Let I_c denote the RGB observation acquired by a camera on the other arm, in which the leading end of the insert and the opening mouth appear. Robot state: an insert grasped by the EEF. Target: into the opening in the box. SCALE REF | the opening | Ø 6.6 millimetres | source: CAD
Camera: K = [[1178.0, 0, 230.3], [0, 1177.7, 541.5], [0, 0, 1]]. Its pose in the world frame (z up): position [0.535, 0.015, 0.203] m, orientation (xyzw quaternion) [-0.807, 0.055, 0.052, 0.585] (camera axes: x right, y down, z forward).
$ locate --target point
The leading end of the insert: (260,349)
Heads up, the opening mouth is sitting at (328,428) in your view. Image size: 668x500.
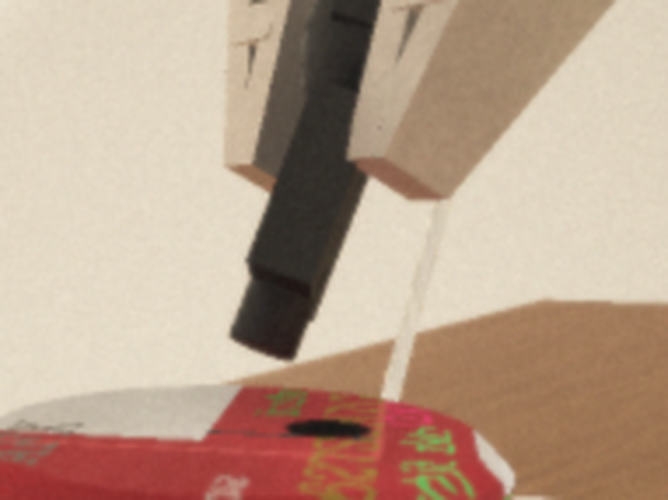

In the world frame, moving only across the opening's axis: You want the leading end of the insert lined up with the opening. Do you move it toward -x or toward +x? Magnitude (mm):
+x, 5 mm
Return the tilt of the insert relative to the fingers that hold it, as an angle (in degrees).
0.0 degrees
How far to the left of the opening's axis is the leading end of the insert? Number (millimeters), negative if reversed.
+5
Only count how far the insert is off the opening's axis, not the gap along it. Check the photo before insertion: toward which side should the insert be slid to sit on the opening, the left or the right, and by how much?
The right, 5 mm
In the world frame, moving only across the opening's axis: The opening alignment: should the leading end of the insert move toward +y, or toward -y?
-y
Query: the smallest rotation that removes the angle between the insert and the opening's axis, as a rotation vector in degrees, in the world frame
[14, -21, -2]
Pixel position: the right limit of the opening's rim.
(372,430)
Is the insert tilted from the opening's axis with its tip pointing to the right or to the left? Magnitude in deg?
left, 19.2 degrees
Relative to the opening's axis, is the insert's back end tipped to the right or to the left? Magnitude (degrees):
right, 19.2 degrees
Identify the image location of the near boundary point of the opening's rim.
(329,438)
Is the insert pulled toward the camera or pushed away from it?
pushed
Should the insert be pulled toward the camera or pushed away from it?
pulled
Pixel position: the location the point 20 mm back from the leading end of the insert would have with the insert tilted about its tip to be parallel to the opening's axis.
(267,85)
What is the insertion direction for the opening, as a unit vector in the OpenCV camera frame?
[-0.02, 0.95, 0.31]
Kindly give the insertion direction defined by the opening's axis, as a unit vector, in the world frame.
[-0.16, 0.00, -0.99]
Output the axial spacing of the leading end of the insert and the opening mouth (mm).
5 mm
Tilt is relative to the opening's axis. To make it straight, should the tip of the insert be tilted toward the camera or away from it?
The tip should be tilted 17.0° away from the camera.
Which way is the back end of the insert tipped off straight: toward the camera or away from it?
The back end is tipped away from the camera.
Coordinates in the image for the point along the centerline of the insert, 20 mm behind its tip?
(349,116)
